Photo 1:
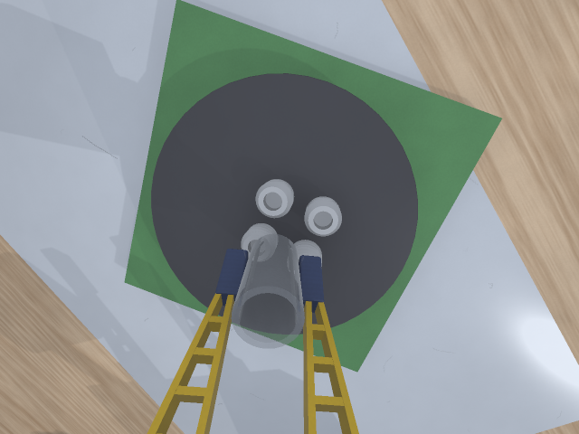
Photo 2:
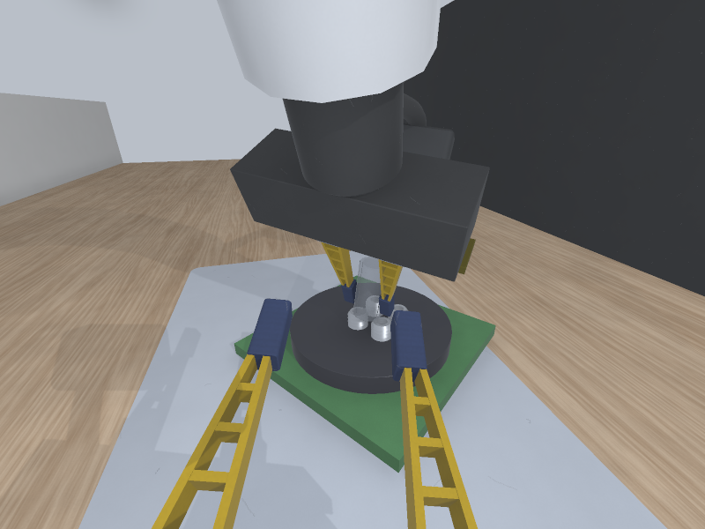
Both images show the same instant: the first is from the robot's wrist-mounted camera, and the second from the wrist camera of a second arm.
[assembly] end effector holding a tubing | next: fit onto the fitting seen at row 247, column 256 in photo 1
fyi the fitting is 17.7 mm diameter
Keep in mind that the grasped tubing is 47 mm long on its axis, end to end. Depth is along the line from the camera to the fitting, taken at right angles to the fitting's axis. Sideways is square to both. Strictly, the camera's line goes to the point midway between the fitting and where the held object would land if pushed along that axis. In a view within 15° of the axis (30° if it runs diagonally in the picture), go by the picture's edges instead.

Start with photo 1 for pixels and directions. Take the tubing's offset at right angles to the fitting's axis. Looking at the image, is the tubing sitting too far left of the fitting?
No
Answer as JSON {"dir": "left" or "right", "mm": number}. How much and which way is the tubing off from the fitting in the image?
{"dir": "right", "mm": 9.3}
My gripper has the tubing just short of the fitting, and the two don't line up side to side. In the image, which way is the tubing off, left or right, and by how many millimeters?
Right, 9.3 mm
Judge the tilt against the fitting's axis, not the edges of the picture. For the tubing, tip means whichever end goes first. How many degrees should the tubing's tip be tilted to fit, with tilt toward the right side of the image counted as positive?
7°
